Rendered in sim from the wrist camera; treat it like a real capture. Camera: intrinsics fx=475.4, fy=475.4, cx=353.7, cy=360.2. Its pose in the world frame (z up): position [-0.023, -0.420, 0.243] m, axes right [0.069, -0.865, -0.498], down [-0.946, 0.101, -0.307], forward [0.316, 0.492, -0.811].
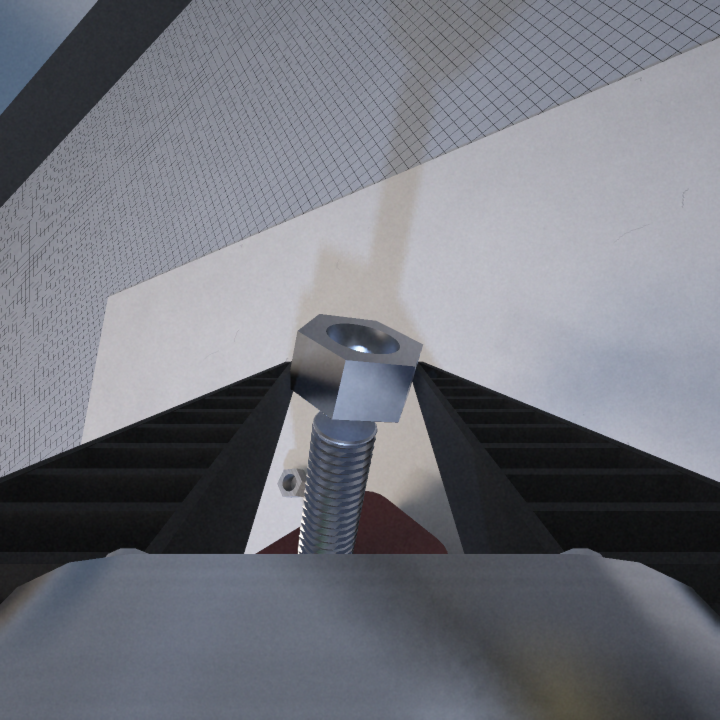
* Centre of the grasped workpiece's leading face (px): (350,391)
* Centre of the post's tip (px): (345,422)
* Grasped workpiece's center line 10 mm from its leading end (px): (357,360)
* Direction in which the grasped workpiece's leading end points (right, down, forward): [-0.21, 0.90, 0.38]
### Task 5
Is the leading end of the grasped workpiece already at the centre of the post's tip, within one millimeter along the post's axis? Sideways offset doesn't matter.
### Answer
No
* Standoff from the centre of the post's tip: 0.011 m
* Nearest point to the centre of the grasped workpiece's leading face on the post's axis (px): (350,392)
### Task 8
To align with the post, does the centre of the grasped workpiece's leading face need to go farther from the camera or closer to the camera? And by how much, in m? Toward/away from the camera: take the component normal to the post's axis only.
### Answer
0.000 m
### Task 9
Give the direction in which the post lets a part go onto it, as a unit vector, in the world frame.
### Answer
[-0.69, 0.43, -0.58]
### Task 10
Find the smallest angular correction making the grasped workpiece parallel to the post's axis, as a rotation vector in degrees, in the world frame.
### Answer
[-4, -6, 0]
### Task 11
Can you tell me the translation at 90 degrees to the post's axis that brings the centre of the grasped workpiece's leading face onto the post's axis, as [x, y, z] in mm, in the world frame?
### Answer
[-0.1, 0.0, 0.1]
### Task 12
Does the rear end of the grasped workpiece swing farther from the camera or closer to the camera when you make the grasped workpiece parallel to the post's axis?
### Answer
Closer
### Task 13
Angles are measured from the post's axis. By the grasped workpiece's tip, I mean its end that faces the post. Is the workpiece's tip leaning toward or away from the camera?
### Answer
It's leaning toward the camera.
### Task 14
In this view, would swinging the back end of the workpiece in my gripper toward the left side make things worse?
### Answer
No
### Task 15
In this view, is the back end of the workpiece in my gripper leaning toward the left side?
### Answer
No
